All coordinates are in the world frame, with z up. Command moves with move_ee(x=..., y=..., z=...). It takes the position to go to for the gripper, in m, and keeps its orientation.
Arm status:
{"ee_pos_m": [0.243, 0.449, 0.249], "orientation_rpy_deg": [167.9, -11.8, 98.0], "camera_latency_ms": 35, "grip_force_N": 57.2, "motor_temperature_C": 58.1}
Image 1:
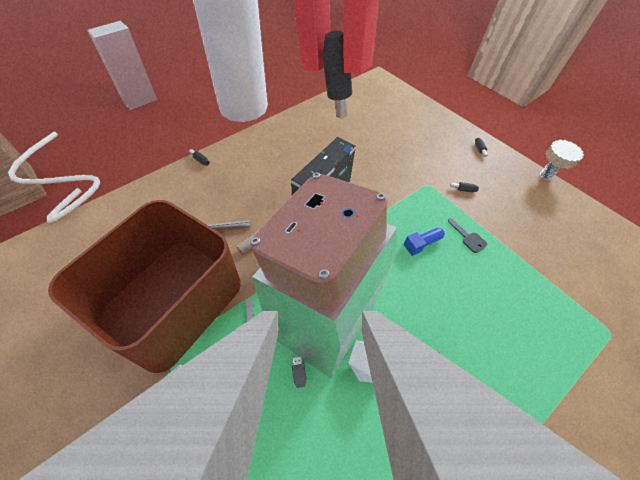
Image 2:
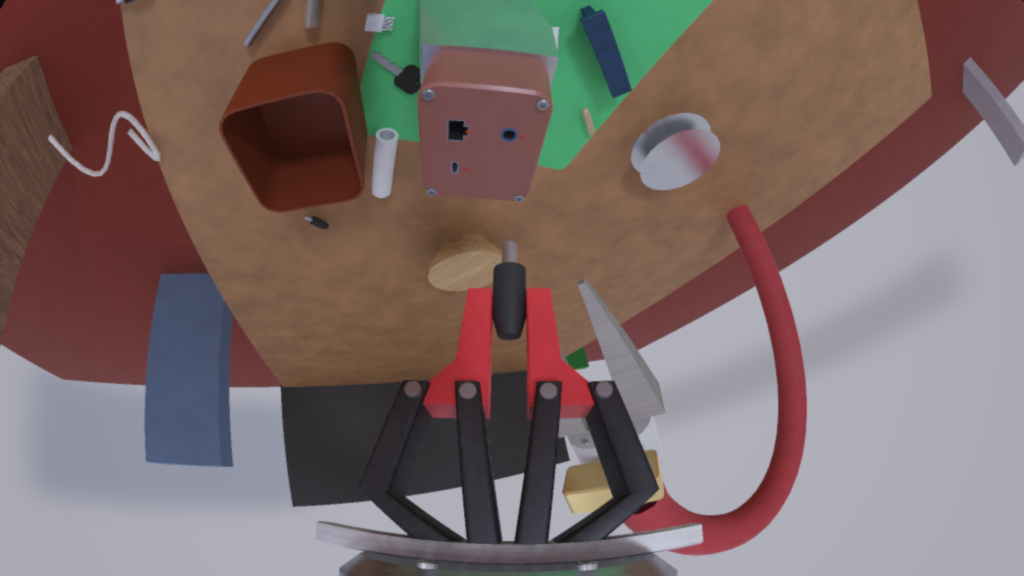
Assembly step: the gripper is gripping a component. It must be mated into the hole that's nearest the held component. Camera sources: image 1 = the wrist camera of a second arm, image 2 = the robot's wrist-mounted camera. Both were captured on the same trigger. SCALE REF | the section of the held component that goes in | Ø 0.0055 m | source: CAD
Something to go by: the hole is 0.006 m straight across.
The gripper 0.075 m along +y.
move_ee(x=0.243, y=0.524, z=0.249)
